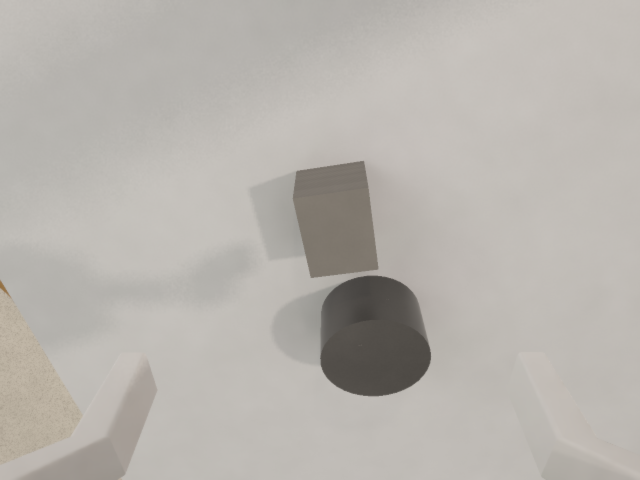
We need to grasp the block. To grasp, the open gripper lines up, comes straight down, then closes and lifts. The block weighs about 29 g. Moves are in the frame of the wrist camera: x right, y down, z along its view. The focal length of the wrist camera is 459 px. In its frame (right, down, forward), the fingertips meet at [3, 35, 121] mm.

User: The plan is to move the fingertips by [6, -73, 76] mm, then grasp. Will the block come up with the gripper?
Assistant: No
